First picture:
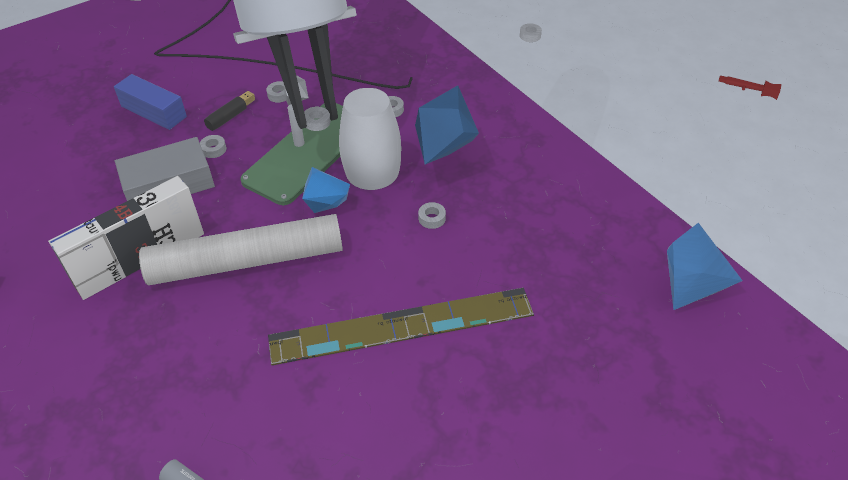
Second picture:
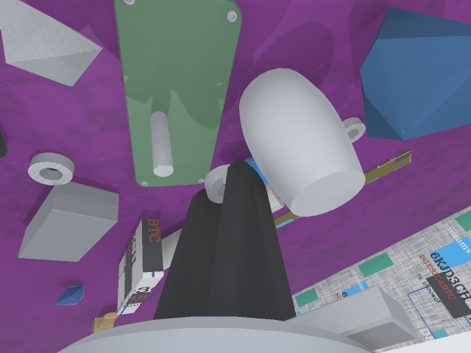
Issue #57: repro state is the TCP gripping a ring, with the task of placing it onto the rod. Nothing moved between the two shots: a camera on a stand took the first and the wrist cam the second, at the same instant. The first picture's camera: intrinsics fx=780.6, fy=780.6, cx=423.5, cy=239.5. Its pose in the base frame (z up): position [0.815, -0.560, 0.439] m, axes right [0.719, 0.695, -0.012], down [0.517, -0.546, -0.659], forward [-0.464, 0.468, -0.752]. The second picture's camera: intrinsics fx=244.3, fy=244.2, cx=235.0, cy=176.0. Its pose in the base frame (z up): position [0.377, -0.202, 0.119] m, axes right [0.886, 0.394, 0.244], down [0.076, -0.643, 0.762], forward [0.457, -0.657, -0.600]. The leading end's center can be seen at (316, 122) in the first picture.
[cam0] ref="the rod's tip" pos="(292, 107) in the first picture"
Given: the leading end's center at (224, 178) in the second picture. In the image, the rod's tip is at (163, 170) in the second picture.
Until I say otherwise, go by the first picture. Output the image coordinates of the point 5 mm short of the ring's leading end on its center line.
(316, 117)

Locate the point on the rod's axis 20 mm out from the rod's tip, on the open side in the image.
(289, 87)

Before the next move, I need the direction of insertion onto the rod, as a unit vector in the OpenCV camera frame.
[0.01, 0.66, 0.75]

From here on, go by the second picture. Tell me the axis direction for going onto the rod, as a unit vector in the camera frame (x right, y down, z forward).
[-0.24, -0.76, 0.60]

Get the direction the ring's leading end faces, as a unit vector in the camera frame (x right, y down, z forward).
[-0.27, -0.73, 0.63]

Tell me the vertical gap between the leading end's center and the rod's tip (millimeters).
2 mm

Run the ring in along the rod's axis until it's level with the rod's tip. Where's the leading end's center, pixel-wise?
(224, 176)

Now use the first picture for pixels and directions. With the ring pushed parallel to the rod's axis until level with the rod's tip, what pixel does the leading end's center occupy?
(317, 124)

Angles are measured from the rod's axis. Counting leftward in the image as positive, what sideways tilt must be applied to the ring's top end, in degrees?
3°

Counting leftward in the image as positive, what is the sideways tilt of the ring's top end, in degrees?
-3°

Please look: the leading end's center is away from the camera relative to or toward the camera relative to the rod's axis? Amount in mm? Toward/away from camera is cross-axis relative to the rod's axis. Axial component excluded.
Toward, 25 mm

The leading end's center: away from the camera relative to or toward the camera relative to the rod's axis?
Toward

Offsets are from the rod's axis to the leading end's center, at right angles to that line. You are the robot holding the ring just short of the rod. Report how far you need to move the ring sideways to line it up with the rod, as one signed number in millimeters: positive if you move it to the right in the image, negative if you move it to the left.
-17 mm
